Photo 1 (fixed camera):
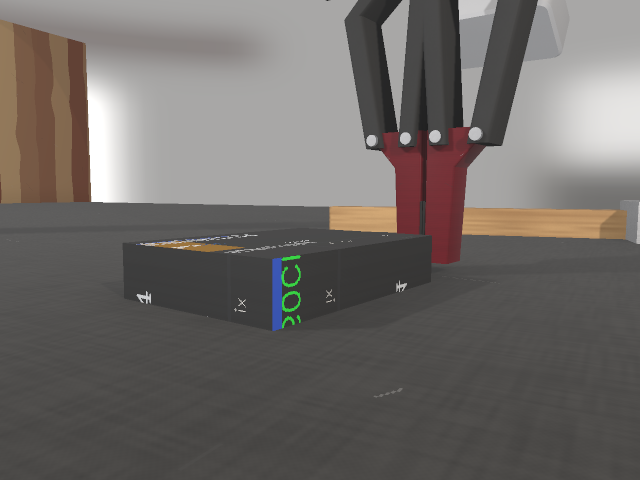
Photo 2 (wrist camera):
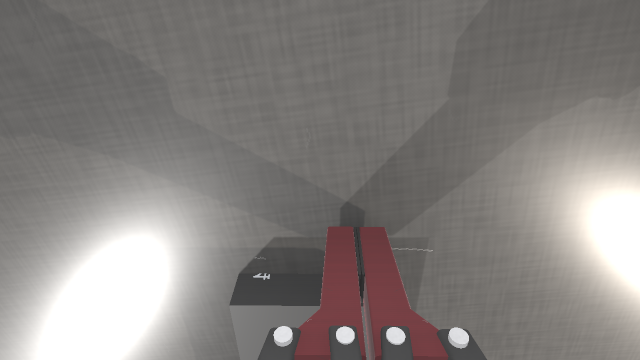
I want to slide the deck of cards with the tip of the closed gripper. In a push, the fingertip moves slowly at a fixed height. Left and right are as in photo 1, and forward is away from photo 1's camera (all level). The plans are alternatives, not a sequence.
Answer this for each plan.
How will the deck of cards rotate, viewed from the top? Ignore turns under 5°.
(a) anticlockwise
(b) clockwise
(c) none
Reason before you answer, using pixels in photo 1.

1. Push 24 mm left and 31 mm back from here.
Center of mass: (291, 264)
Path: (428, 260) to (376, 272)
Looking along the push, its line passes 18 mm left of the center of mass.
Pushing on the left turns it clockwise.
Answer: b

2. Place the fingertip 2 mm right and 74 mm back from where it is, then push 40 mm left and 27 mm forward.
Center of mass: (291, 264)
Path: (497, 299) to (336, 281)
Looking along the push, its line passes 1 mm right of the center of mass.
That leaves almost no lever to turn it.
Answer: c

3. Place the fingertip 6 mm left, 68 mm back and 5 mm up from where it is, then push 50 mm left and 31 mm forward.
Center of mass: (291, 264)
Path: (460, 275) to (280, 259)
The line of the push goes through the center of mass.
That leaves almost no lever to turn it.
Answer: c

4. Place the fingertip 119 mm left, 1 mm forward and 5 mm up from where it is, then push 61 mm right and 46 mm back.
Center of mass: (291, 264)
Path: (128, 245) to (273, 261)
Looking along the push, its line passes 8 mm right of the center of mass.
Pushing on the right turns it counterclockwise.
Answer: a

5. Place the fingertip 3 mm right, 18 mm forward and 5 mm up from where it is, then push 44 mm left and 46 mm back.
Center of mass: (291, 264)
Path: (428, 244) to (326, 257)
Looking along the push, its line passes 1 mm left of the center of mass.
That leaves almost no lever to turn it.
Answer: c
